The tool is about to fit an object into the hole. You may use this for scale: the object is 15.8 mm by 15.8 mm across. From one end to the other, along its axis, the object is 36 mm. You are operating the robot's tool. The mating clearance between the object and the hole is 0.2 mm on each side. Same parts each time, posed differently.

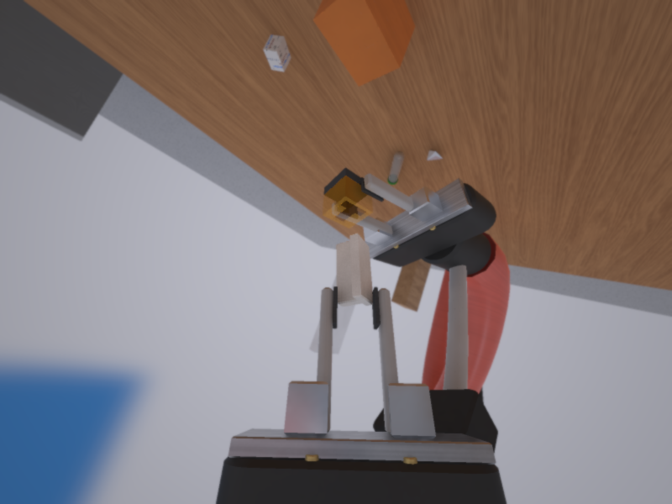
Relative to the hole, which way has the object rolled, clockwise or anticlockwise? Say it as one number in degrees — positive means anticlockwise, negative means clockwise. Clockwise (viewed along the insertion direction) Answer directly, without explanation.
-22.5
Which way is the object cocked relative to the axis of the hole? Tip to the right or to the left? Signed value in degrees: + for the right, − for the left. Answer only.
-1.8
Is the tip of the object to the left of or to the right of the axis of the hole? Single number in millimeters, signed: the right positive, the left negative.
2.0
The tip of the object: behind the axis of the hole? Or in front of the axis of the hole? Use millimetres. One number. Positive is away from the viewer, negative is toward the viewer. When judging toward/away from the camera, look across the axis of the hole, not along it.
1.7

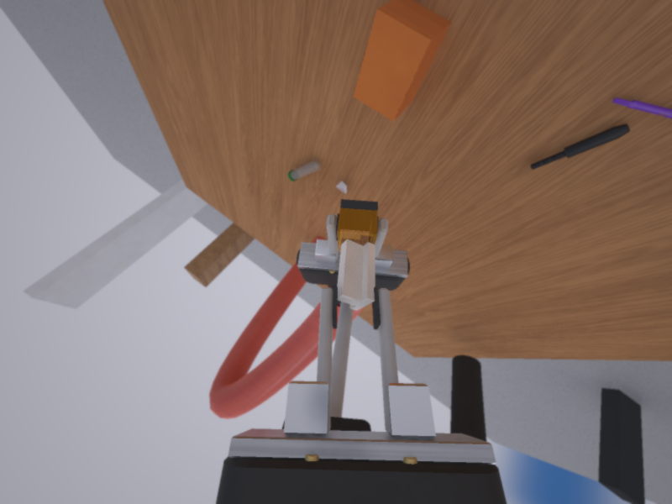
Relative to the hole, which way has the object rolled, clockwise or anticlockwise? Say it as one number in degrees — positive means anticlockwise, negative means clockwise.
-28.9
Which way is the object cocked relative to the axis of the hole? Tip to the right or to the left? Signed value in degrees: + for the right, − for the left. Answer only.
-0.6
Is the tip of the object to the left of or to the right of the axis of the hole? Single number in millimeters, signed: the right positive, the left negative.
0.0
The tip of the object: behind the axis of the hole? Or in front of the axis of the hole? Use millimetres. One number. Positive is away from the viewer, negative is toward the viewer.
0.2

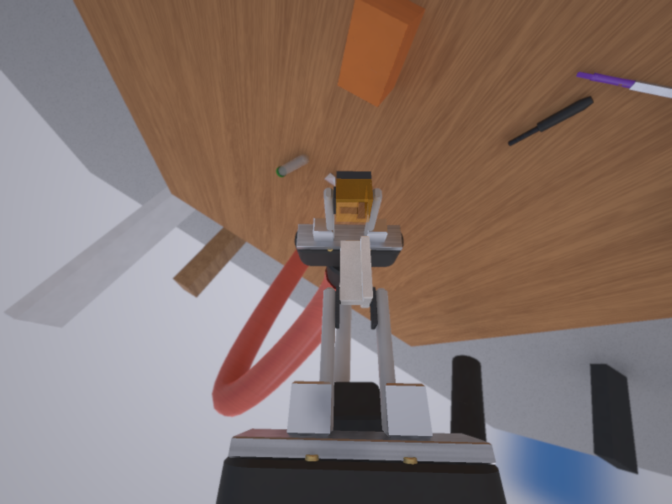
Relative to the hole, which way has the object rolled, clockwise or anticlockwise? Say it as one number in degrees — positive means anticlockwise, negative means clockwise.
0.0
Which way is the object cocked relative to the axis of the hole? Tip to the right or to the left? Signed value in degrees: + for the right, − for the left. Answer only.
0.0
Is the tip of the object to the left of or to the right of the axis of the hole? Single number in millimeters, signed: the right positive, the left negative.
0.0
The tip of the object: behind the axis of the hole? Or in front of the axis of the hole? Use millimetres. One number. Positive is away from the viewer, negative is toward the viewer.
0.0

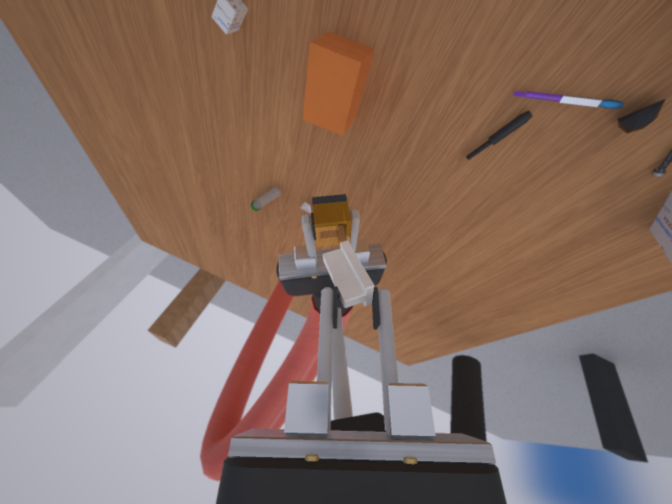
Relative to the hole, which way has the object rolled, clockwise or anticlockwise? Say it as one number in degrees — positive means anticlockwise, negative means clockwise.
0.0
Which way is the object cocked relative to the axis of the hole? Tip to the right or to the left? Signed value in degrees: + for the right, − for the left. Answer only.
-13.5
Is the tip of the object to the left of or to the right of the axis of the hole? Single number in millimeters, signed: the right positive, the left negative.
-0.8
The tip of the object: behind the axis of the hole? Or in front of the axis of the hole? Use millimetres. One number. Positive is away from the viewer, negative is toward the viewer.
2.5

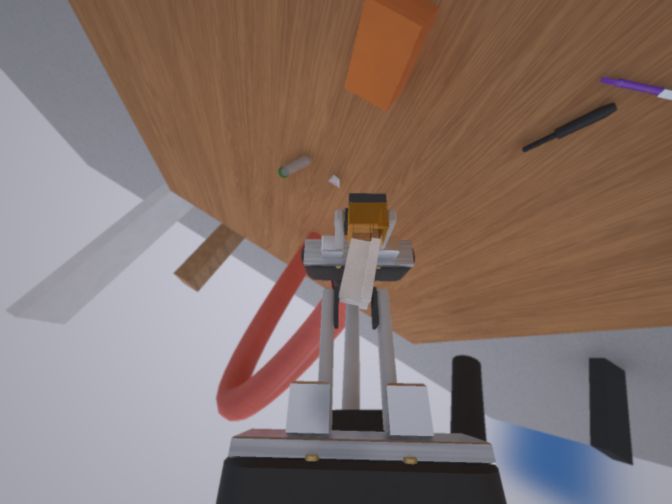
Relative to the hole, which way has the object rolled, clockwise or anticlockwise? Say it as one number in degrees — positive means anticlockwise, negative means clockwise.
0.0
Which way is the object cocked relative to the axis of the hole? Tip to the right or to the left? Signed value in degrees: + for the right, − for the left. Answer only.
11.3
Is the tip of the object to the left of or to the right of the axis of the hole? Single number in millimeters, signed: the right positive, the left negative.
-1.4
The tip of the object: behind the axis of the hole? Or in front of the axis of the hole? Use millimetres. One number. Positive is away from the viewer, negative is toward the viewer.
-2.2

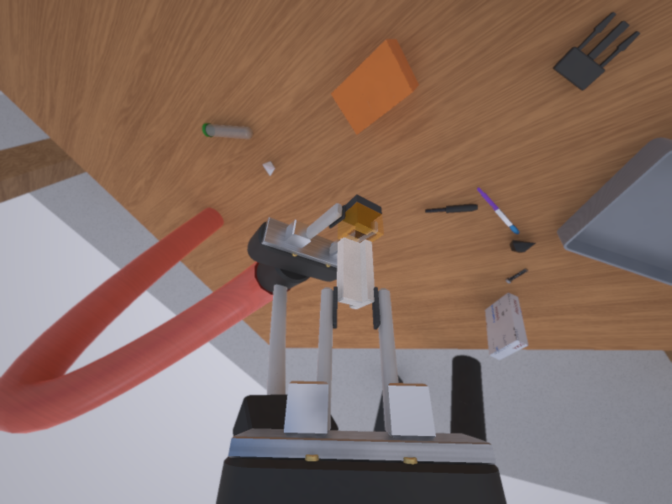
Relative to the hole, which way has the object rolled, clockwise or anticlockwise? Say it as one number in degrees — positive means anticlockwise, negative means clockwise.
2.6
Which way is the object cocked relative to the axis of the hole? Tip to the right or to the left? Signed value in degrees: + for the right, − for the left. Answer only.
0.0
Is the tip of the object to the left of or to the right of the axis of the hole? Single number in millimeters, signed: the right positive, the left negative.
-5.1
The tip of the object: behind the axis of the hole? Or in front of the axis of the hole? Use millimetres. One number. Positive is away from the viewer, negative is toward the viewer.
-16.5
